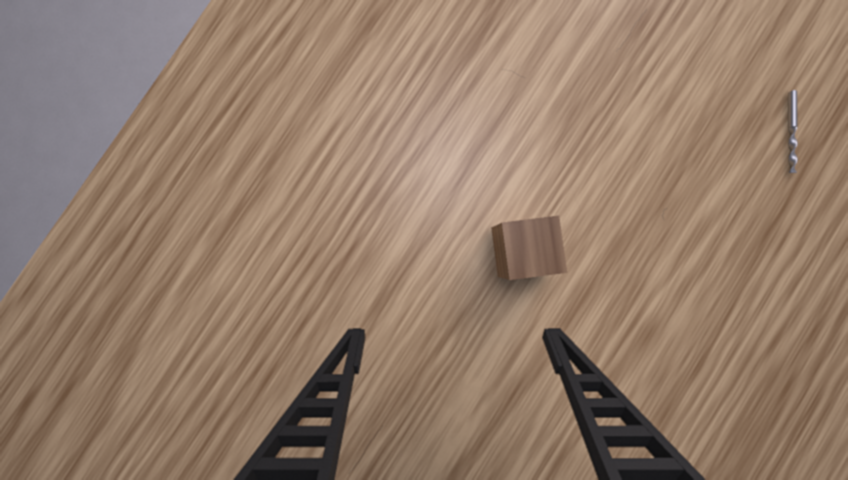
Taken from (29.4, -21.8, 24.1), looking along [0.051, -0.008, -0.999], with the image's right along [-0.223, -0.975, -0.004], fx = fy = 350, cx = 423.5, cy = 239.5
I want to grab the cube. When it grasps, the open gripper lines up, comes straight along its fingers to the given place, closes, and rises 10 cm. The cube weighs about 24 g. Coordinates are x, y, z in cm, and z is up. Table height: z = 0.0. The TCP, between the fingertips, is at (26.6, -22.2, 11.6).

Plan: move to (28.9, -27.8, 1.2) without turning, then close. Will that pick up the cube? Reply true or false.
true

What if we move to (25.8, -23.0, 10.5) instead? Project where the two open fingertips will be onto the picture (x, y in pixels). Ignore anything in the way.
(397, 344) and (560, 343)

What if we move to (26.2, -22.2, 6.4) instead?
(385, 318) and (509, 318)

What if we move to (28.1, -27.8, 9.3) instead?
(499, 256) and (646, 256)

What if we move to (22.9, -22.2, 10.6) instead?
(391, 424) and (556, 424)

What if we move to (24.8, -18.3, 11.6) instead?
(268, 409) and (447, 409)

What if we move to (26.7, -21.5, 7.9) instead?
(364, 316) and (500, 316)

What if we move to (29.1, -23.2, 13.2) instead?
(373, 258) and (573, 258)

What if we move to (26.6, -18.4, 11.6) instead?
(259, 357) and (436, 357)
